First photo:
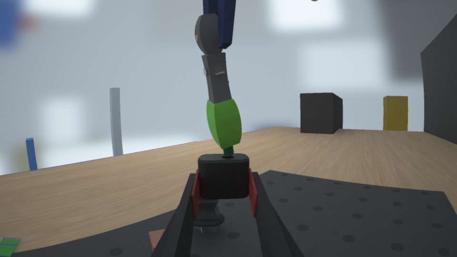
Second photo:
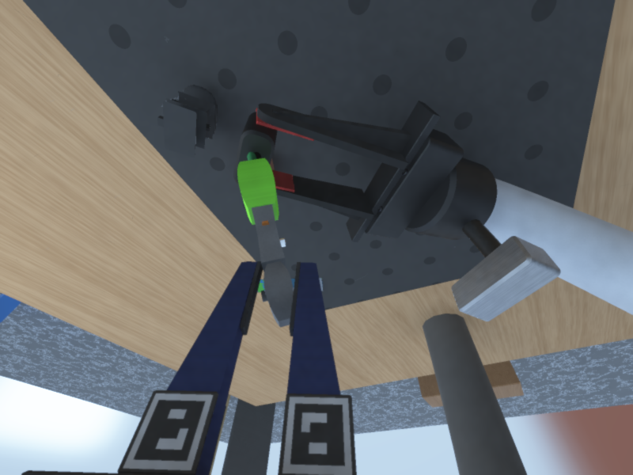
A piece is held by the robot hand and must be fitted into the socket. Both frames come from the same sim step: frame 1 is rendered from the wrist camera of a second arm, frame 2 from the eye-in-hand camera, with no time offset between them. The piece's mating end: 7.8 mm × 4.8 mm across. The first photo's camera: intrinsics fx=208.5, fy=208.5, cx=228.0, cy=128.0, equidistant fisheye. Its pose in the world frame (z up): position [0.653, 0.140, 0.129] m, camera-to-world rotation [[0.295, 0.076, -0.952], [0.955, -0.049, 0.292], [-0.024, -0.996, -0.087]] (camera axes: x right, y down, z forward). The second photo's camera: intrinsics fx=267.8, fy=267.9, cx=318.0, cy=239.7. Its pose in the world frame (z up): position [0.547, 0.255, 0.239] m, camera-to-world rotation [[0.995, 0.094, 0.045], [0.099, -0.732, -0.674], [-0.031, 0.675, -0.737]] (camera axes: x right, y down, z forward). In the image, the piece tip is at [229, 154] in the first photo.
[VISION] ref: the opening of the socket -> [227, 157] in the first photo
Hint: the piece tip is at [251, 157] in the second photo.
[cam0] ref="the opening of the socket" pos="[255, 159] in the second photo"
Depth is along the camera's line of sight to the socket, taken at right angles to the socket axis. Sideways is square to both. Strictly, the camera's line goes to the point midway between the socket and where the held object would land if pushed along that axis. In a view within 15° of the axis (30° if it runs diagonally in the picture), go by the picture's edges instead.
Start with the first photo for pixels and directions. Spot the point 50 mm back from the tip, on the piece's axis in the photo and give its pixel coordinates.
[218, 87]
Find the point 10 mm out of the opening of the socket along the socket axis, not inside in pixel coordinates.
[227, 143]
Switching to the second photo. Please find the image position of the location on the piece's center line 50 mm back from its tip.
[266, 227]
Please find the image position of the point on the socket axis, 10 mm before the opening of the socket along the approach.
[253, 168]
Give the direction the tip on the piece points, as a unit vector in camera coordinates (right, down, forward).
[-0.27, -0.81, 0.52]
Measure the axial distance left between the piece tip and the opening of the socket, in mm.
1 mm
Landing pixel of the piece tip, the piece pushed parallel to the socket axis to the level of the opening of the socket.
[251, 156]
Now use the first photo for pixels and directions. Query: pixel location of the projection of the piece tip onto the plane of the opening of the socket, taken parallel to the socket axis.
[229, 156]
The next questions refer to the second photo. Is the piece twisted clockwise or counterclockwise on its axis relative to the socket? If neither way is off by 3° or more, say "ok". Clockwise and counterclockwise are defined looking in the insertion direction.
Counterclockwise
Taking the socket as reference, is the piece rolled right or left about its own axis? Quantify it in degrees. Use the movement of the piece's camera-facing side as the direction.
Left, 21°
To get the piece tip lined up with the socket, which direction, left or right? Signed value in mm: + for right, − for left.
2
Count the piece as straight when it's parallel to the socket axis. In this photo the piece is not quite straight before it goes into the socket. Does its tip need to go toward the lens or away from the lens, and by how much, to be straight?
Away from the lens, 7°
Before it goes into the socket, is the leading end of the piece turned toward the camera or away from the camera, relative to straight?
toward
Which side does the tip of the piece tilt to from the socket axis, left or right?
Left
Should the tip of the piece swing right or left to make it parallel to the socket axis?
Right
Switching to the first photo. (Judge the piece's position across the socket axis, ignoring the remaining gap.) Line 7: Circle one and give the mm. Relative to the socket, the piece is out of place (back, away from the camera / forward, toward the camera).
Back, away from the camera, 2 mm
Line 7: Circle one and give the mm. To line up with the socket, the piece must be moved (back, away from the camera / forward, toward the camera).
Forward, toward the camera, 2 mm
